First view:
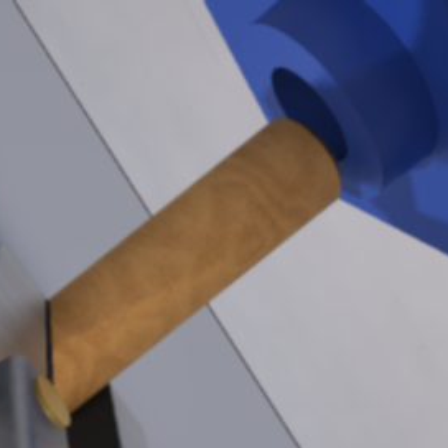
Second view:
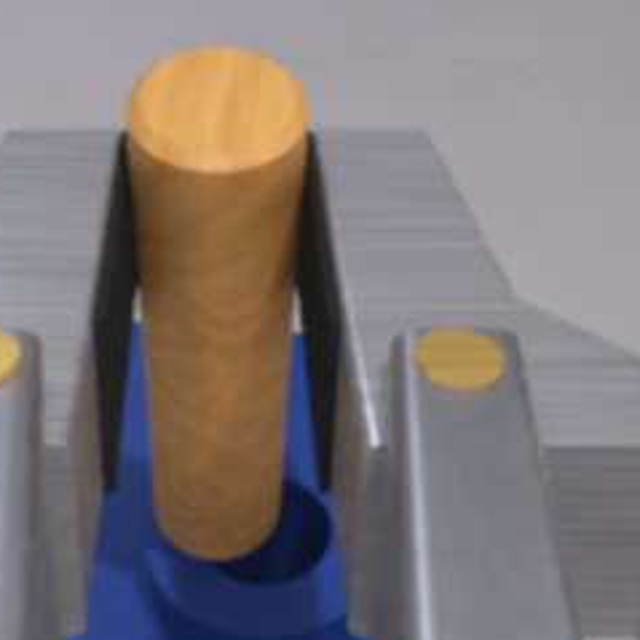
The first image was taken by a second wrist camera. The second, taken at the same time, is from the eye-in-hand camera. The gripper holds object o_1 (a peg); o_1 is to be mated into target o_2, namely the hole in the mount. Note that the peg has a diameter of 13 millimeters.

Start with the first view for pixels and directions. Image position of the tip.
(308, 157)
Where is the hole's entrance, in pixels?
(308, 115)
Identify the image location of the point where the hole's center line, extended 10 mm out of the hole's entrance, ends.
(241, 170)
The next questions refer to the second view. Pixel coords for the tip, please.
(216, 507)
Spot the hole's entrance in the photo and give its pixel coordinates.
(265, 529)
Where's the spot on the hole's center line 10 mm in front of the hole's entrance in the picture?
(261, 467)
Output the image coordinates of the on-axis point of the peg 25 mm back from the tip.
(216, 366)
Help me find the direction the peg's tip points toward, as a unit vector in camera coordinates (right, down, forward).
[0.00, 0.66, 0.75]
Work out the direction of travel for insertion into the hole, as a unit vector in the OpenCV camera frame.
[0.06, 0.76, 0.65]
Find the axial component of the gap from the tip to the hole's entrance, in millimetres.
1.9
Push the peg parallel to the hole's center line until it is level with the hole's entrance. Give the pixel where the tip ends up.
(218, 519)
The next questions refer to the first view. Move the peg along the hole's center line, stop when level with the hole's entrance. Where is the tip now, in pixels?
(321, 146)
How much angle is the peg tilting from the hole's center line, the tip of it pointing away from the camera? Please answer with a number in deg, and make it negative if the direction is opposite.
8
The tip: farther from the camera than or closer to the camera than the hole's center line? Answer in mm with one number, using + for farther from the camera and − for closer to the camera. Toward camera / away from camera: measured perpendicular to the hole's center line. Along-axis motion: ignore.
3.3
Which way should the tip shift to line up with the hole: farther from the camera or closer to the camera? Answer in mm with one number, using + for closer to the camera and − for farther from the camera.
3.3
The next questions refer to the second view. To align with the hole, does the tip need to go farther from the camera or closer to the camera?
closer
